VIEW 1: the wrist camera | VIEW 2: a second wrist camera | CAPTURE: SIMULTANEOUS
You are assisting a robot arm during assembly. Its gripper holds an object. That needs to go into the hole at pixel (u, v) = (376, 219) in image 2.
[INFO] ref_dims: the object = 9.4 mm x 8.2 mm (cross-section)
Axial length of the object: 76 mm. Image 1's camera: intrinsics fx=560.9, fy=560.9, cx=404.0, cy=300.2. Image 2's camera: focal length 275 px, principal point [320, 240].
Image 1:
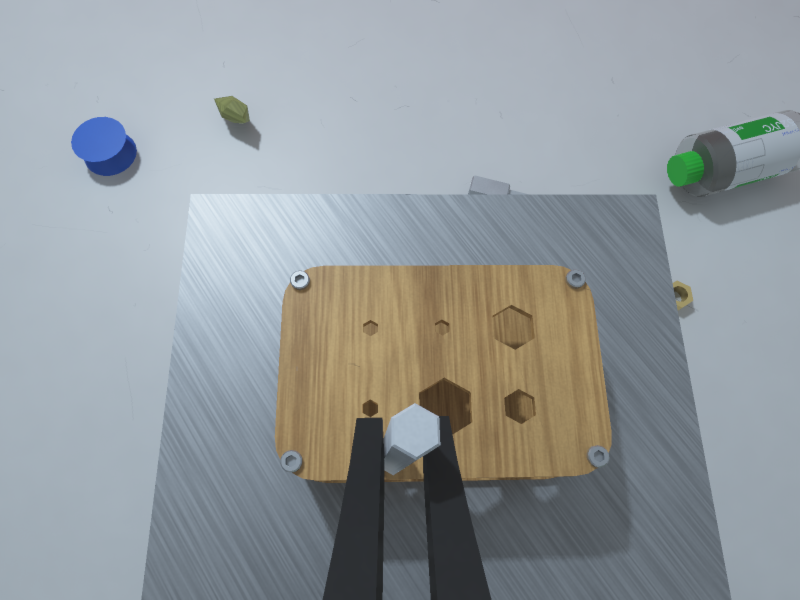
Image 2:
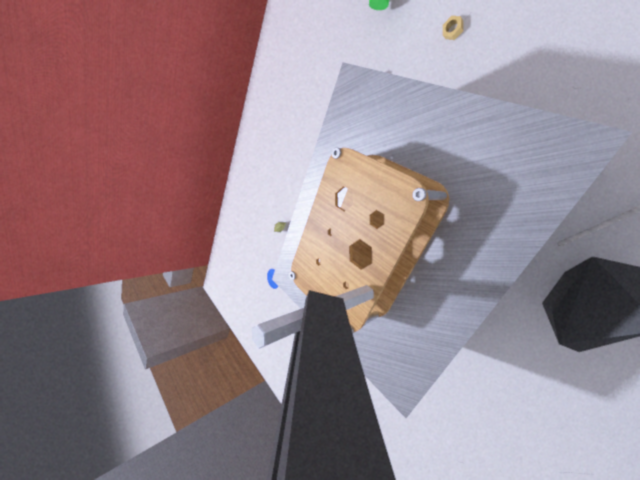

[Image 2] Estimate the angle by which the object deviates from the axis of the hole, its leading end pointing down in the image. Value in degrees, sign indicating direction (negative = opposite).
1

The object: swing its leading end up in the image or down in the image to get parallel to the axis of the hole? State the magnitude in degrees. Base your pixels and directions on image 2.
Up, 1°

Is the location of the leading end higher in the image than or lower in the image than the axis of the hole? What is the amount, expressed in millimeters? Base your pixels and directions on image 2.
Lower, 38 mm

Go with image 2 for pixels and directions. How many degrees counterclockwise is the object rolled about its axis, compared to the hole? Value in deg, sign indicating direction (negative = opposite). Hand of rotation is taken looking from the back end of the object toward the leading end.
0

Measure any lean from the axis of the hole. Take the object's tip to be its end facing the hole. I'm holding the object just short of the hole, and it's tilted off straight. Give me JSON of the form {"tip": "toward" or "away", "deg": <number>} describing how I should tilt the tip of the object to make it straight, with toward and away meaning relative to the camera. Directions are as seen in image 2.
{"tip": "toward", "deg": 2}

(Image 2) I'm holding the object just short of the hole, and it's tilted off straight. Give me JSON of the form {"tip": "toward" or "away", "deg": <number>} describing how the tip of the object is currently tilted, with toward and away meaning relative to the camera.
{"tip": "away", "deg": 2}

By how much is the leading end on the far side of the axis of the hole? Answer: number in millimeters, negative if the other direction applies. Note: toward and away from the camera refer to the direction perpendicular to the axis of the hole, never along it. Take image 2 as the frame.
19

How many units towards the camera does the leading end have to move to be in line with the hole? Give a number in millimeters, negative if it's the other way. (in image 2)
19
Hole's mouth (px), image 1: [520, 406]
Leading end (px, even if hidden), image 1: [392, 458]
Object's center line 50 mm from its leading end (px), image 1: [404, 444]
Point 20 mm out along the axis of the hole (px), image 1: [536, 395]
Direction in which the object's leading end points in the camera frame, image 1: [-0.07, 0.33, 0.94]
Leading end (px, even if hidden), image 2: [367, 292]
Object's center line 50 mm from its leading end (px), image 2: [307, 316]
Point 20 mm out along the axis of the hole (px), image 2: [355, 221]
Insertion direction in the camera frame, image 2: [0.67, -0.10, 0.73]
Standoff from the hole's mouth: 1 mm
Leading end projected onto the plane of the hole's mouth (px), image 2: [368, 292]
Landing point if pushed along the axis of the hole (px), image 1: [392, 459]

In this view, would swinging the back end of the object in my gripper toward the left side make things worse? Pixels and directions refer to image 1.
No

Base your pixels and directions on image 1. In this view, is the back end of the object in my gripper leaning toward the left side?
No

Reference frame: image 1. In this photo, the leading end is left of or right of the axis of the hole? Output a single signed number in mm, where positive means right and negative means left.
-39

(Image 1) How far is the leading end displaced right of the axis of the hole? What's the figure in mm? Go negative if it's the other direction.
-39

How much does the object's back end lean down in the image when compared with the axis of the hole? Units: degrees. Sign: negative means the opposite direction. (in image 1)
0
